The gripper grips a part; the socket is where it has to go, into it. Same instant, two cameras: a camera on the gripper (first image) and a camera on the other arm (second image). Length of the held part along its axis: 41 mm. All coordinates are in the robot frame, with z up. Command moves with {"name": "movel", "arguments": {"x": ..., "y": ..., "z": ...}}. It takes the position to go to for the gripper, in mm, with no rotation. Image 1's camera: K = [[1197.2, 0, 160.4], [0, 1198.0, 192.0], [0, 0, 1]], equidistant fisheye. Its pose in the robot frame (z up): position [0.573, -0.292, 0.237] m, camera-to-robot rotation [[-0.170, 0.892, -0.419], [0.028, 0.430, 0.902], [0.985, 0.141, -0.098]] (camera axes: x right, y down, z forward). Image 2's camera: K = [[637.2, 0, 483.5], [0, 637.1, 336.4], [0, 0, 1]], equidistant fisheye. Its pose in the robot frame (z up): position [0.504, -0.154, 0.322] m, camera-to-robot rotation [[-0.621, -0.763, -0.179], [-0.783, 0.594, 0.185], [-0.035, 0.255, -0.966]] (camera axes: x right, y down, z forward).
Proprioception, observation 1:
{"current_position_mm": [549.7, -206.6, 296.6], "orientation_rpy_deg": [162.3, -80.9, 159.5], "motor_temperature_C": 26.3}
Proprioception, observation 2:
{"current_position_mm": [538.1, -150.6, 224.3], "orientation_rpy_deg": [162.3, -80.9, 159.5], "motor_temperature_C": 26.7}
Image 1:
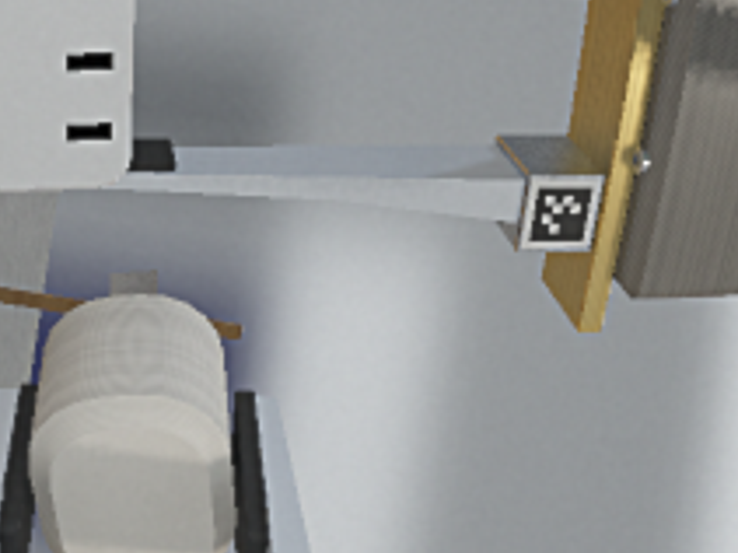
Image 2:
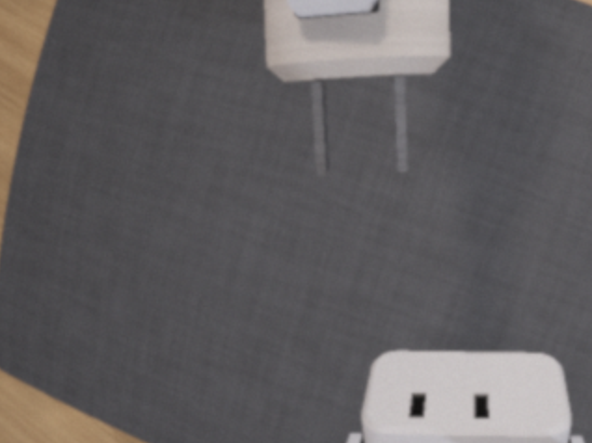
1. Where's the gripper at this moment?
[538.1, -150.6, 224.3]
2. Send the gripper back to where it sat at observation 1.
{"name": "movel", "arguments": {"x": 549.7, "y": -206.6, "z": 296.6}}
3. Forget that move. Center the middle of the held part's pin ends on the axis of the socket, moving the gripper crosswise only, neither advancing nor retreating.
{"name": "movel", "arguments": {"x": 529.4, "y": -161.4, "z": 222.9}}
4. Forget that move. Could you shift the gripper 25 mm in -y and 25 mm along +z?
{"name": "movel", "arguments": {"x": 538.1, "y": -175.6, "z": 249.3}}
